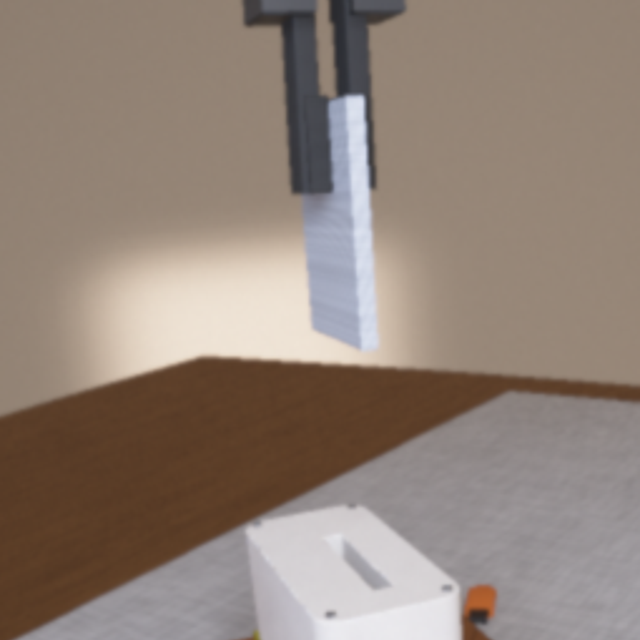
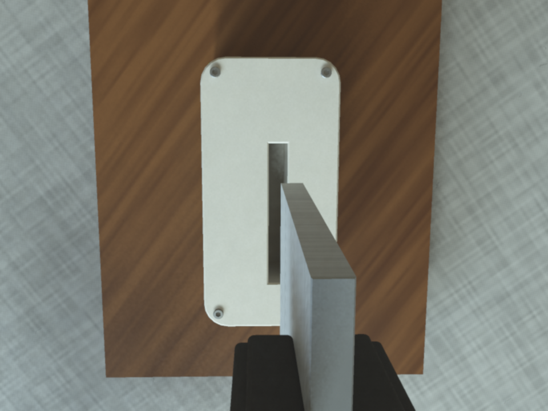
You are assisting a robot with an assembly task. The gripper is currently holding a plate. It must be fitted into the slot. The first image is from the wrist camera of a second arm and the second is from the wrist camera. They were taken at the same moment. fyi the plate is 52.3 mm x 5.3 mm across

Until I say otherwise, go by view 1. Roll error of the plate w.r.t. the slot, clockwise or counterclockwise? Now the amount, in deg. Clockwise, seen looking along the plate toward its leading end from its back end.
0°
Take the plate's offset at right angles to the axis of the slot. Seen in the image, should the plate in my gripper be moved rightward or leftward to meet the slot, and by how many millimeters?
Leftward, 0.9 mm
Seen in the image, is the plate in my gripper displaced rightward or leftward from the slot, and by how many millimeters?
Rightward, 0.9 mm
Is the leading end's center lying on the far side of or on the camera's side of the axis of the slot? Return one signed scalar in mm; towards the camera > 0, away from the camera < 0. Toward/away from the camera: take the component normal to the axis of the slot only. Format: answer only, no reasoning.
2.4
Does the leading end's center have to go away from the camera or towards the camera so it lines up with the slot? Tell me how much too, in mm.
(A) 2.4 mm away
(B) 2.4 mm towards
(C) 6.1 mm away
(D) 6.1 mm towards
A
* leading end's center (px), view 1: (342, 339)
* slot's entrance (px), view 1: (356, 560)
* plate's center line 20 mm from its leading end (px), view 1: (338, 279)
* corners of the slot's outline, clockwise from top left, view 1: (323, 537), (341, 534), (394, 585), (374, 589)
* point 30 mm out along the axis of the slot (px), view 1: (350, 480)
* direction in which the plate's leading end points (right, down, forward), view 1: [0.05, 0.96, 0.28]
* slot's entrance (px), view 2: (277, 214)
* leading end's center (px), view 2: (290, 286)
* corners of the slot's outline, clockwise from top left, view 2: (268, 143), (287, 143), (286, 283), (268, 283)
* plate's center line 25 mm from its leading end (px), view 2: (298, 323)
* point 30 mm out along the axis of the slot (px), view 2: (281, 232)
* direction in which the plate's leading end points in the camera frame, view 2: [-0.03, -0.18, 0.98]
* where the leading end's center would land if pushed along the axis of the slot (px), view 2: (278, 221)
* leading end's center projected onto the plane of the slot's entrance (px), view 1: (359, 562)
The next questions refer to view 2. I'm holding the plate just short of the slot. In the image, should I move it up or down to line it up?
up
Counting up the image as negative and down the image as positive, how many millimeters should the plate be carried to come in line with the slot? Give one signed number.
-2.6 mm
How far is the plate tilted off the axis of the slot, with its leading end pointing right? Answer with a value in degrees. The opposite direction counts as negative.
0
